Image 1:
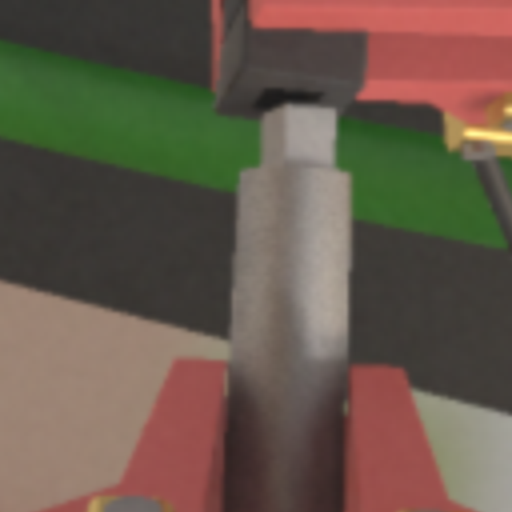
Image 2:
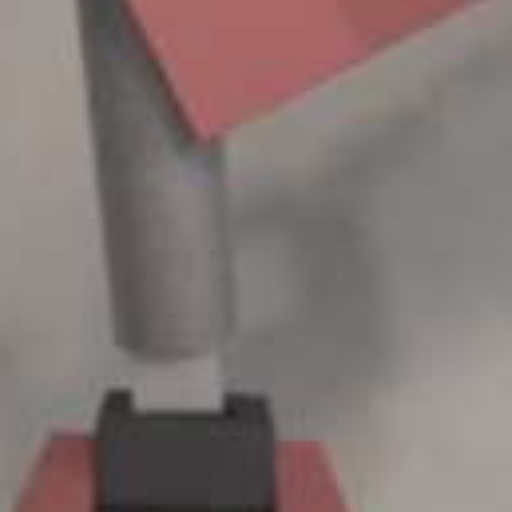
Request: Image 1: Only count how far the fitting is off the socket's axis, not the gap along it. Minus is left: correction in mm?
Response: -1.3 mm

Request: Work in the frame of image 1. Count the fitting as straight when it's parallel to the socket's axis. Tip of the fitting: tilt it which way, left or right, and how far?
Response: 2.3° to the right

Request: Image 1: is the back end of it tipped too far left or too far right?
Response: right

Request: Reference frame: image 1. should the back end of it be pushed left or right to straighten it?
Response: left

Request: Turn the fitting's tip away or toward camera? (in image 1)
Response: away

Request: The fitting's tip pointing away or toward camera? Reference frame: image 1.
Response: toward
